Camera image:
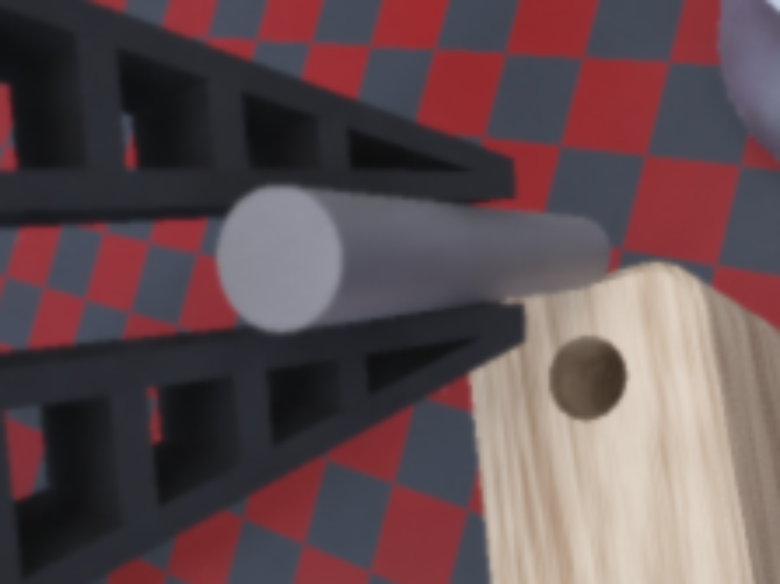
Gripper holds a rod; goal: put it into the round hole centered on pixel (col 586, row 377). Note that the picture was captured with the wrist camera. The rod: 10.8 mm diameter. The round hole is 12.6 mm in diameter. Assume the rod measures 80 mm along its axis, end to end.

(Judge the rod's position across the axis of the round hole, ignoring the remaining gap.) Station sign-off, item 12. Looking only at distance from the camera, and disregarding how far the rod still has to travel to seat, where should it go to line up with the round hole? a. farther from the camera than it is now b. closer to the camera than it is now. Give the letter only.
b

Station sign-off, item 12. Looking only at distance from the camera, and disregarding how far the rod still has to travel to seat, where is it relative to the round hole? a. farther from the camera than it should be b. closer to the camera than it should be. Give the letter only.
a

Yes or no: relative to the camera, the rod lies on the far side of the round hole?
Yes

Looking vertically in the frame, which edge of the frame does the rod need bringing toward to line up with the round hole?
The bottom edge

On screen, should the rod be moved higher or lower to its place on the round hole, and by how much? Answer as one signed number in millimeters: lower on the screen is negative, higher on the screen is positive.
-16 mm

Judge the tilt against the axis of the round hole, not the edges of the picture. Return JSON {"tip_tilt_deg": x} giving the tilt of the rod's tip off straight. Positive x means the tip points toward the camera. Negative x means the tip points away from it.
{"tip_tilt_deg": -14}

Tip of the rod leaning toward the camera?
No

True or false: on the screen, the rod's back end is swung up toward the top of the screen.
False
